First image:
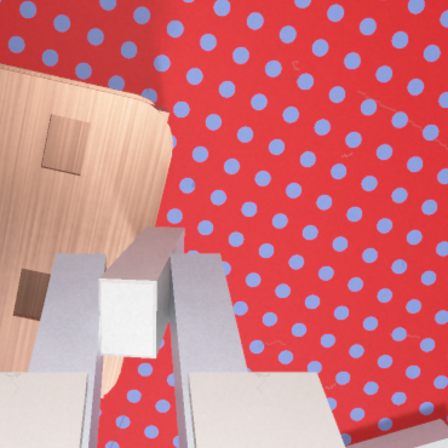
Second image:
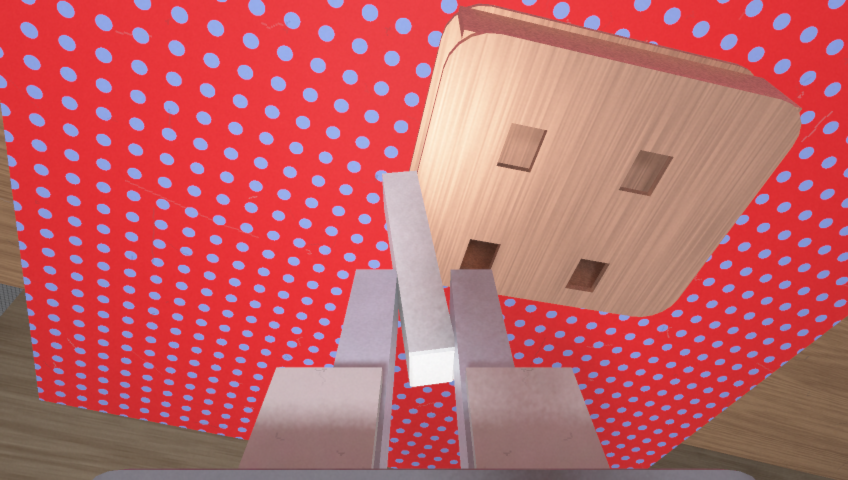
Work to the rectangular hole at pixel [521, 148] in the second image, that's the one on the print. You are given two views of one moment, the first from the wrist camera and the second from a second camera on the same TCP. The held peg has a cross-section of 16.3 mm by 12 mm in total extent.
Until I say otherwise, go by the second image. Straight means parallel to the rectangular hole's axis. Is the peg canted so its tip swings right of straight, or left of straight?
Left
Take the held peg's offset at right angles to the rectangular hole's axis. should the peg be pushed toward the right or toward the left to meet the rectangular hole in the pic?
toward the right
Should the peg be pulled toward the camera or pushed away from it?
pulled
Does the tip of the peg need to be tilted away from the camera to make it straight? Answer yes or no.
yes
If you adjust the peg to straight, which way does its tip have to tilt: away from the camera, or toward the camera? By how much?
Away from the camera, 7.0 degrees
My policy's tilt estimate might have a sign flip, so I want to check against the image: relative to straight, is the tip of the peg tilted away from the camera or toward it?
The tip is tilted toward the camera.
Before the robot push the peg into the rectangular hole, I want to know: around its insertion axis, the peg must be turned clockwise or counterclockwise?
Clockwise
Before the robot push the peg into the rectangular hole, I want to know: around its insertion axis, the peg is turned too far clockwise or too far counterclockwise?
Too far counterclockwise
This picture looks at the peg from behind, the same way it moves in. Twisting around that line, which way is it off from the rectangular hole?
Counterclockwise.
